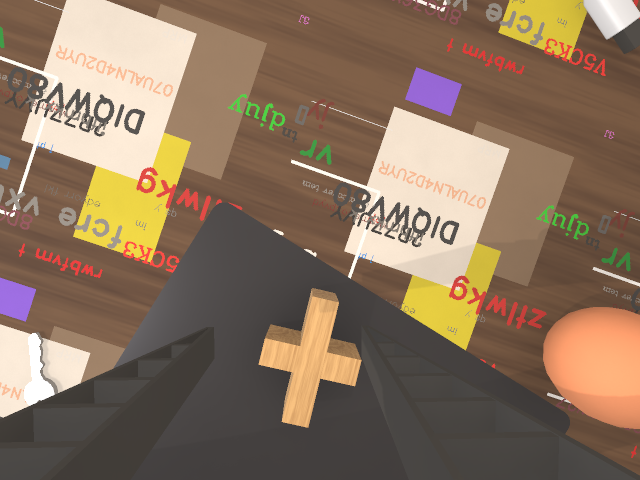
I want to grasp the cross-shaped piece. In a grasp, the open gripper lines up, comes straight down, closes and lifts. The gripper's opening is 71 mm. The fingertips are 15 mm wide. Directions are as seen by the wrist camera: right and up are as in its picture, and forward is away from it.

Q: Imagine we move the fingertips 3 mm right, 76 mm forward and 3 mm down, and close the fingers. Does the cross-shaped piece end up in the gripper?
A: Yes.

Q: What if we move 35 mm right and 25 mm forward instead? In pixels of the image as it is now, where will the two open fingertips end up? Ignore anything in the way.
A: (292, 328) and (418, 327)

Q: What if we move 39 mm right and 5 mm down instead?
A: (295, 353) and (441, 351)

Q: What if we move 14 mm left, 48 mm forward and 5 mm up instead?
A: (217, 310) and (329, 309)

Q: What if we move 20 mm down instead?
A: (214, 384) and (361, 382)
